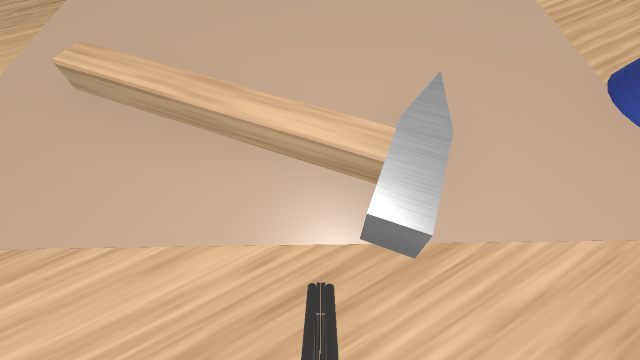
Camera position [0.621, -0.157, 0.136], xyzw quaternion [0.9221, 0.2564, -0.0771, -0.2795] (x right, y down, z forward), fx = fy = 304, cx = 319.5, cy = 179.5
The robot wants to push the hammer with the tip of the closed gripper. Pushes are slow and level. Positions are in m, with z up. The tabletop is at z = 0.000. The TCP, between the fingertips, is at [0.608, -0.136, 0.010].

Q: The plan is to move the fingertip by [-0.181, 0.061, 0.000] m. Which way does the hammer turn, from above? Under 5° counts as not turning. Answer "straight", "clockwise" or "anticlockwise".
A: clockwise

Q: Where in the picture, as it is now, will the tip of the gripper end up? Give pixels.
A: [132, 71]
